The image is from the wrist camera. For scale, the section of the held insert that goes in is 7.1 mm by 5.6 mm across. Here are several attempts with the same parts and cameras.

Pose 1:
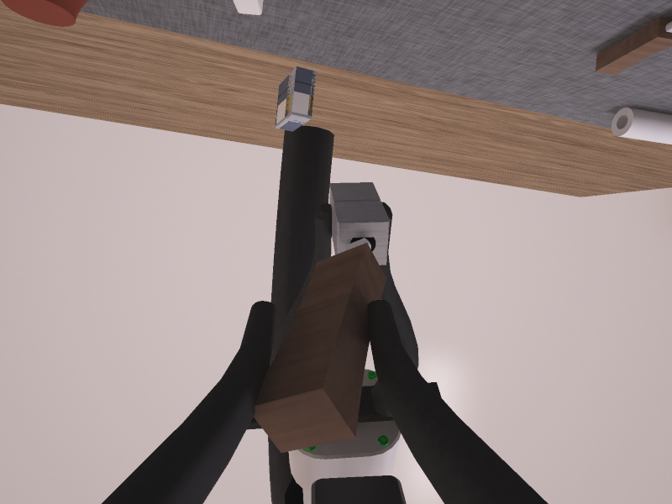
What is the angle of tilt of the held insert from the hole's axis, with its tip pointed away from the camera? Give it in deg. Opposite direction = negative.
4.5

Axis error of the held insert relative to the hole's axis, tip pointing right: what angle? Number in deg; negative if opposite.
15.6

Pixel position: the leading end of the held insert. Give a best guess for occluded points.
(359, 246)

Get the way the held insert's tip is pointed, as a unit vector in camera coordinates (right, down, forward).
[0.20, -0.47, 0.86]

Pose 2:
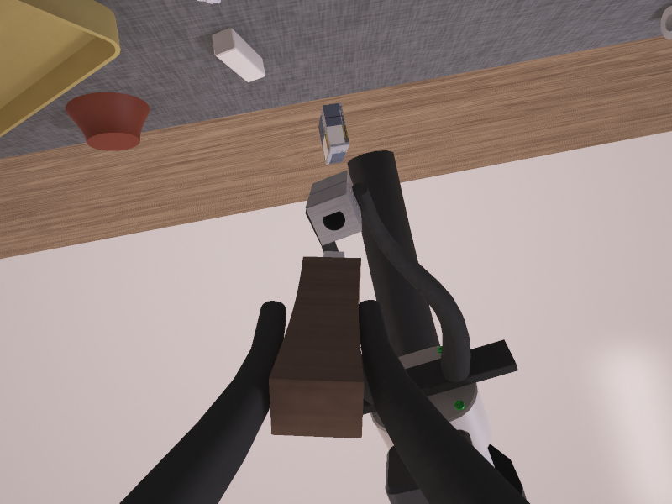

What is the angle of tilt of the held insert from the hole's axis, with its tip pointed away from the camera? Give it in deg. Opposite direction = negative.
1.5

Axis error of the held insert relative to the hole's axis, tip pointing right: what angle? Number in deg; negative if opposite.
0.7

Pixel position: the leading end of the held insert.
(334, 257)

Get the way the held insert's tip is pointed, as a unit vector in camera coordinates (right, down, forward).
[0.04, -0.38, 0.93]

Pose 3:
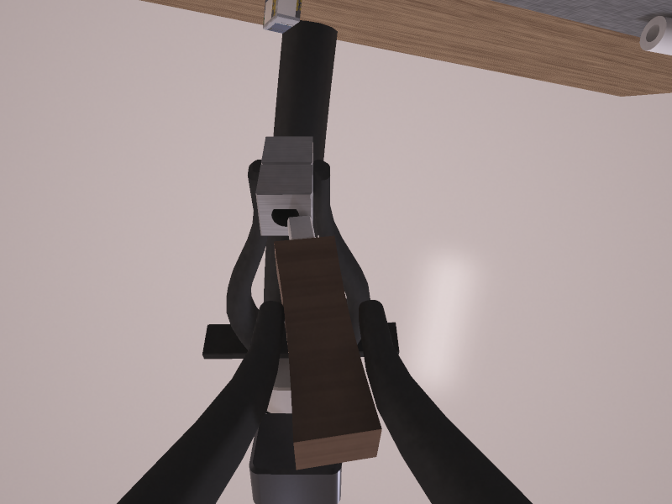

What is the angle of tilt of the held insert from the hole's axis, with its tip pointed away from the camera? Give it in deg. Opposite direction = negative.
-0.7

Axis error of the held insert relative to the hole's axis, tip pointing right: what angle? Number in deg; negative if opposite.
-7.9

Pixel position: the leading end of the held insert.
(299, 221)

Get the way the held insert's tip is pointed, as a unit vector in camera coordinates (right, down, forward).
[-0.16, -0.68, 0.71]

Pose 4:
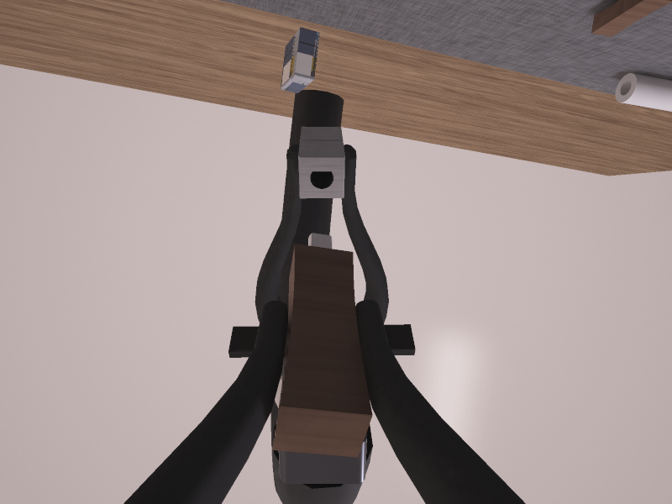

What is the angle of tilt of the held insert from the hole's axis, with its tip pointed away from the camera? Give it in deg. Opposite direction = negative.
0.0

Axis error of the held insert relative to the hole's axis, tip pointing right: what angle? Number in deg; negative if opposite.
0.0

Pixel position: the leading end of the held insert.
(320, 239)

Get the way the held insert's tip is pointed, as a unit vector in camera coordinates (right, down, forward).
[-0.03, -0.53, 0.85]

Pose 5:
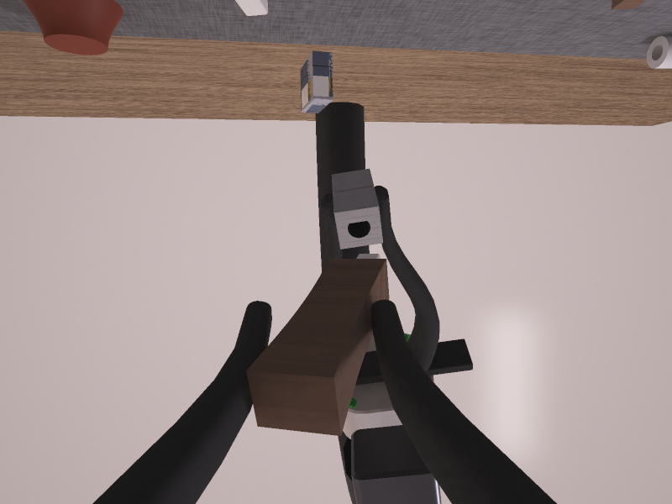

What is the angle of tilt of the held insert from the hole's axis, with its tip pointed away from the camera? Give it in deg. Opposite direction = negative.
13.5

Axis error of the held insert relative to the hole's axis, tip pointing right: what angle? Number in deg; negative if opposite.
15.0

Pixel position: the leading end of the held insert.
(369, 259)

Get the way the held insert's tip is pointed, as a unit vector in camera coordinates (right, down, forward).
[0.26, -0.36, 0.90]

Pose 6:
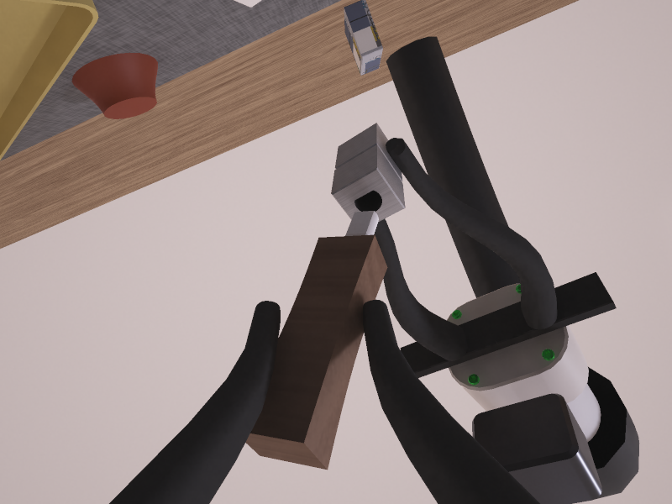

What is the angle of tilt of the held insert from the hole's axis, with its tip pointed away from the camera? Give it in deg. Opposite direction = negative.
-11.0

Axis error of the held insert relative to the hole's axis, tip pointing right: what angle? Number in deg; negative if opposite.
13.3

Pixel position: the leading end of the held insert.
(366, 216)

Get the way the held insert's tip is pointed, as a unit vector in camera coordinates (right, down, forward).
[0.29, -0.72, 0.63]

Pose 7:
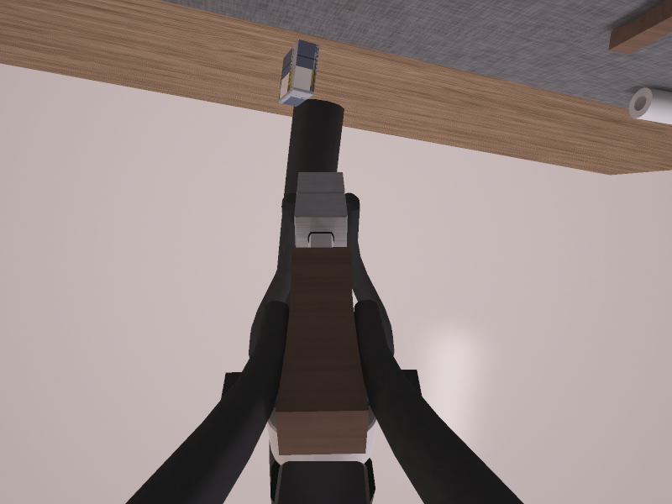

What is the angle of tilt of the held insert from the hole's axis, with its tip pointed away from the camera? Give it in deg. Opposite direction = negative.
0.0

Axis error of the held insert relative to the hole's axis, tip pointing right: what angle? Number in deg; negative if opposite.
0.0

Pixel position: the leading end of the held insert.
(321, 239)

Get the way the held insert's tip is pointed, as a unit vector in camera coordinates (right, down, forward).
[-0.03, -0.54, 0.84]
